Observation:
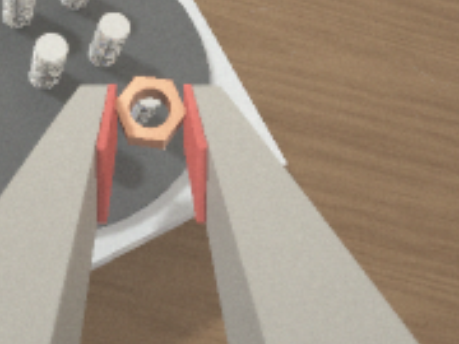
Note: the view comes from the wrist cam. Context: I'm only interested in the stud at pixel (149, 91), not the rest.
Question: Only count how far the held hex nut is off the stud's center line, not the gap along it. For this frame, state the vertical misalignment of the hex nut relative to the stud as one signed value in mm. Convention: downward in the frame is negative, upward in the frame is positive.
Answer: -11 mm
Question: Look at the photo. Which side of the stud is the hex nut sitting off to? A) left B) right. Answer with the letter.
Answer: A
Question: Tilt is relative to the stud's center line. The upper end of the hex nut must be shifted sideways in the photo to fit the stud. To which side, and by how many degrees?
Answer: Right, 14°
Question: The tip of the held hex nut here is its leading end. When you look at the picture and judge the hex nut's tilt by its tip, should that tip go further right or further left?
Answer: The tip should go further left.
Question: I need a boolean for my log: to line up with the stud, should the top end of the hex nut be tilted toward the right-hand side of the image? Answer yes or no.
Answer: yes
